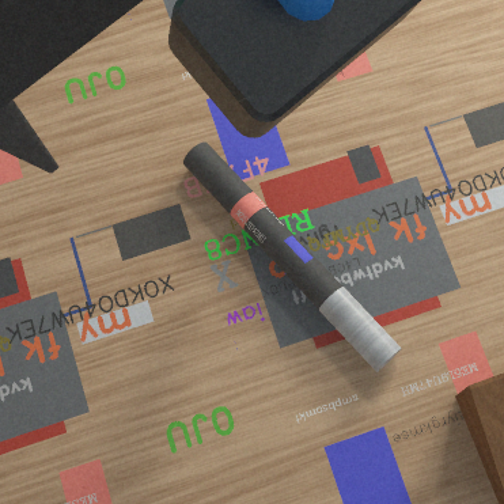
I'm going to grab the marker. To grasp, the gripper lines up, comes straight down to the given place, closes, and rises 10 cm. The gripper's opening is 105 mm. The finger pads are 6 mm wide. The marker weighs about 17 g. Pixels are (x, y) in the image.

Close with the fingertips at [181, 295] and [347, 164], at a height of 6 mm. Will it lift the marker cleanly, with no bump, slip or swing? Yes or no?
Yes
